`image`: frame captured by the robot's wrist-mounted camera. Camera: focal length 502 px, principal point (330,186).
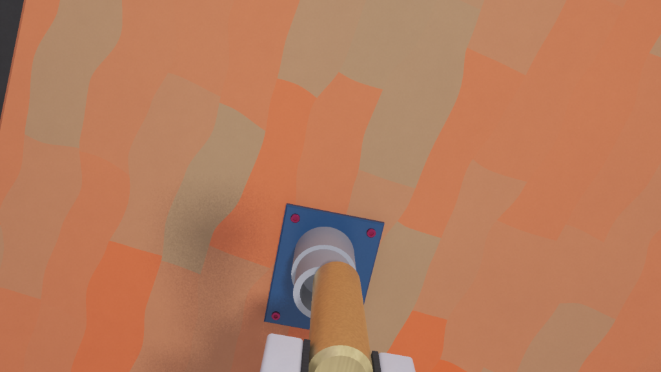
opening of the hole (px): (323,293)
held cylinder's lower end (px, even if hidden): (336,281)
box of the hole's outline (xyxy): [299, 272, 346, 314]
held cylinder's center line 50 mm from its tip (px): (338,349)
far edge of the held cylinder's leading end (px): (336,298)
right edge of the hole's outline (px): (346,293)
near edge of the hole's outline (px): (323,272)
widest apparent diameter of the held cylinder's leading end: 37 px
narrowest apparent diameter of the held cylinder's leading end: 34 px
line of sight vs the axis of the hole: 29.0°
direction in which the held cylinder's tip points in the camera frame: [0.00, -0.24, 0.97]
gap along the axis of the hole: 0.5 mm
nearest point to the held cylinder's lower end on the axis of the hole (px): (323,294)
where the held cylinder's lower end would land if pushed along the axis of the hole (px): (336,280)

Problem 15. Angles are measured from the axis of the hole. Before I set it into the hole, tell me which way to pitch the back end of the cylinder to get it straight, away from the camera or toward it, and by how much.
Away from the camera by 2.8°

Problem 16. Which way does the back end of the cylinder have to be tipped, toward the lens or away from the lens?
Away from the lens

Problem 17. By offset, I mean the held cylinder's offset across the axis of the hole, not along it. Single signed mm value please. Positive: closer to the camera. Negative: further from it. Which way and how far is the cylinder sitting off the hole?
6.0

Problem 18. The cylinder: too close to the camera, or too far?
Too close
